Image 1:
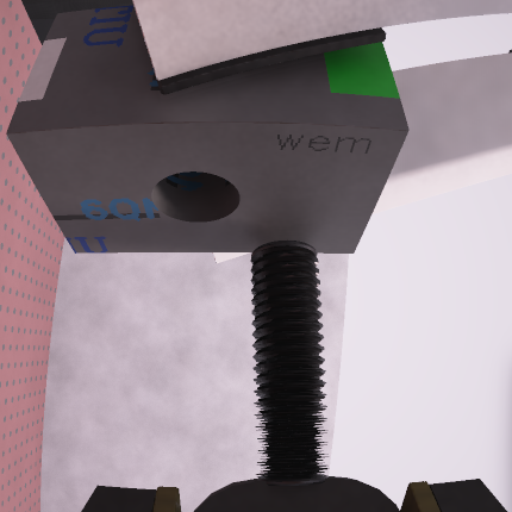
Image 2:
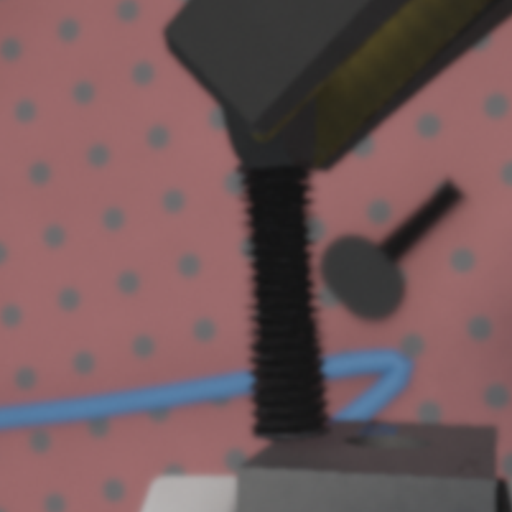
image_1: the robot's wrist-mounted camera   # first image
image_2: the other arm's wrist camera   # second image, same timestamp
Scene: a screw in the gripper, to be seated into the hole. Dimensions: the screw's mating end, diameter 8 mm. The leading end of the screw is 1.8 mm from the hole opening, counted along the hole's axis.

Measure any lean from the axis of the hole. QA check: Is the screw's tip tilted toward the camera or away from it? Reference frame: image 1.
The tip is tilted 5° toward the camera.

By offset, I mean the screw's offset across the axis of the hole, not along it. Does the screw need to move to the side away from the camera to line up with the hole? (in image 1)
No

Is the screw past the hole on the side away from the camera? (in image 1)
Yes

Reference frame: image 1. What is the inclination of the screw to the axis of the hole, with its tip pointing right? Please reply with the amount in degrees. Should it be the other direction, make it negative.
-1

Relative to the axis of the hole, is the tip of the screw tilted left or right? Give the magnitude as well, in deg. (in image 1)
1 degree left

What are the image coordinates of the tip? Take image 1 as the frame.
(284, 253)

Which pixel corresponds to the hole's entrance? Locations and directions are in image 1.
(195, 198)

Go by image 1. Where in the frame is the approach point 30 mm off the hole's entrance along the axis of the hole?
(185, 510)

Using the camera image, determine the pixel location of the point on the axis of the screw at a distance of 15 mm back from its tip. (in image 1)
(289, 381)

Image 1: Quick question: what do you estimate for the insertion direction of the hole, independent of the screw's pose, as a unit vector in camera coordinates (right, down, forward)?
[-0.01, -0.92, 0.39]

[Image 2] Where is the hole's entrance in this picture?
(387, 441)

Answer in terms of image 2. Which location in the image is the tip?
(291, 434)

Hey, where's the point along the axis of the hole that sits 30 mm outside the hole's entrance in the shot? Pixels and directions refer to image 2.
(397, 150)

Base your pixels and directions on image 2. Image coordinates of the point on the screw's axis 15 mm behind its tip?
(282, 278)

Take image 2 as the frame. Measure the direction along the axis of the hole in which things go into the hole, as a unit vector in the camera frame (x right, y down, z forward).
[-0.03, 1.00, 0.08]

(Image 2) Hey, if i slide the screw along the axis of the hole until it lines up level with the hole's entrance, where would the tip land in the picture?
(291, 452)

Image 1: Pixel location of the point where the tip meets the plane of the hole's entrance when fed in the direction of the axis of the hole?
(283, 240)

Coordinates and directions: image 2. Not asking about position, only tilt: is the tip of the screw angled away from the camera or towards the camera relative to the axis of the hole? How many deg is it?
0 degrees

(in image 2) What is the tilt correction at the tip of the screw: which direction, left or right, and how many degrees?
Left, 5°
